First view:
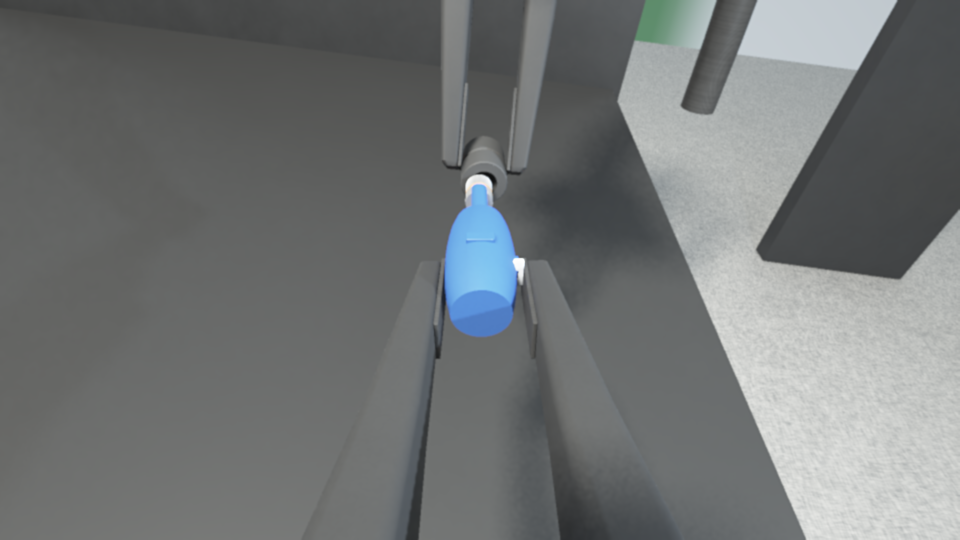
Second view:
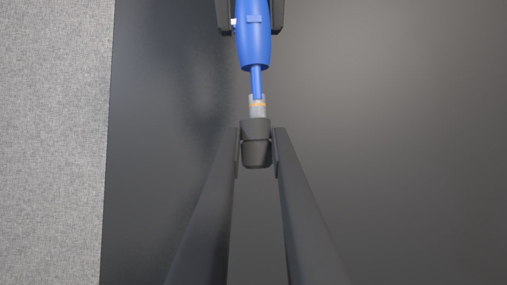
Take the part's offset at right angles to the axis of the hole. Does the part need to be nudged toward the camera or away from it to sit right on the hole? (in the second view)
Toward it
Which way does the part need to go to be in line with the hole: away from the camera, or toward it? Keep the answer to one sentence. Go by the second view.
It needs to go toward the camera.
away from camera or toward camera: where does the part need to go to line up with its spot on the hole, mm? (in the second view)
toward camera, 0.8 mm
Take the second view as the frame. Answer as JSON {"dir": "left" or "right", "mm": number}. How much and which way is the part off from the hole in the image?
{"dir": "right", "mm": 1.8}
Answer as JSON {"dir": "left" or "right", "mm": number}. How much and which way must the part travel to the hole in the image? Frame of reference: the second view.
{"dir": "left", "mm": 1.8}
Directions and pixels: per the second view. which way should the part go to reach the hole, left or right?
left
